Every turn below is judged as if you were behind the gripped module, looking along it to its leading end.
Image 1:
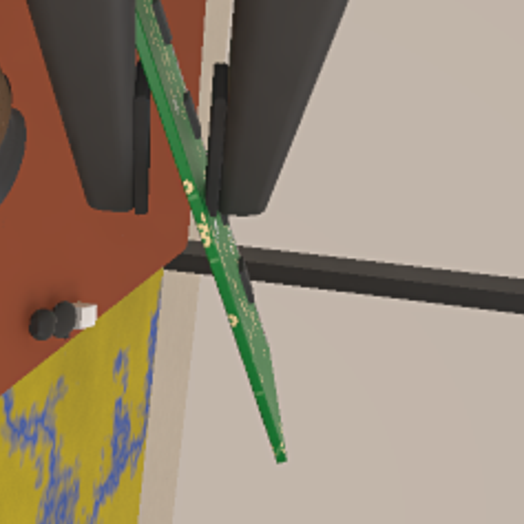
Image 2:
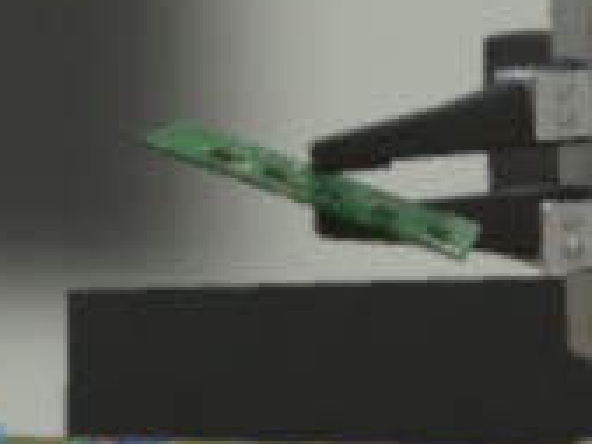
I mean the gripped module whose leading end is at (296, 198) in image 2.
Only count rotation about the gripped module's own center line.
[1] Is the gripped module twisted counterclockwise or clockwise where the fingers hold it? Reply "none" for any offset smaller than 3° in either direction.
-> counterclockwise

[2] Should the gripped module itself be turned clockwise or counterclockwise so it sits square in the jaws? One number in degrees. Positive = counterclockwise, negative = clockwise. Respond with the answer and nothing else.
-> -22
